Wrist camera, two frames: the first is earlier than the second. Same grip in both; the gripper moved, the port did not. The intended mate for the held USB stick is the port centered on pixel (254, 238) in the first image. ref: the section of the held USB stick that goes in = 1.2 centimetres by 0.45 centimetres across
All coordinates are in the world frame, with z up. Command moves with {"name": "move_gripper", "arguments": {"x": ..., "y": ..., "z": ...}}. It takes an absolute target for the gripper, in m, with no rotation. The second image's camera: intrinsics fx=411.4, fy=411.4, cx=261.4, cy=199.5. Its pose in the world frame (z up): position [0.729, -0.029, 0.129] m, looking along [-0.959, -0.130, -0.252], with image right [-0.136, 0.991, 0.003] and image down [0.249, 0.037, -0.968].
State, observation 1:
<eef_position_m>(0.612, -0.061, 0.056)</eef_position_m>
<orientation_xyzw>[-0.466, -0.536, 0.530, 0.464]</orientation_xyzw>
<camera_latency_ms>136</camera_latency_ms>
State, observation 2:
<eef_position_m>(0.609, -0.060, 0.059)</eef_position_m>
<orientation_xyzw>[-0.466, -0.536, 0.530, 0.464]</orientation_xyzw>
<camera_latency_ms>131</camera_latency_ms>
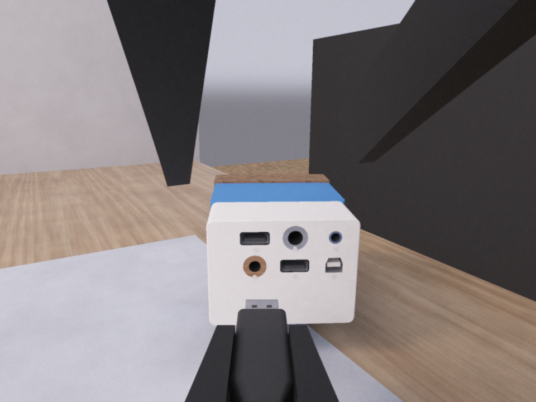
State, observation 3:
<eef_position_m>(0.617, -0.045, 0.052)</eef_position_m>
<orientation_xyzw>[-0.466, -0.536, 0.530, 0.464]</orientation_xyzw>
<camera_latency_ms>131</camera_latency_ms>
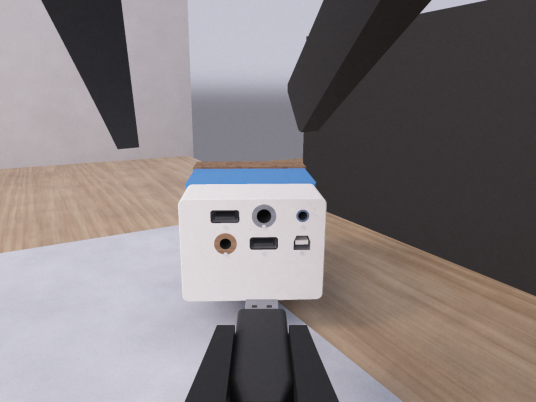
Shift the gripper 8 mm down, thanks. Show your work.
Now at (0.617, -0.045, 0.052)
Move by (0.000, 0.000, -0.008)
x: 0.617 + 0.000 = 0.617
y: -0.045 + 0.000 = -0.045
z: 0.052 - 0.008 = 0.044
Answer: {"name": "move_gripper", "arguments": {"x": 0.617, "y": -0.045, "z": 0.044}}
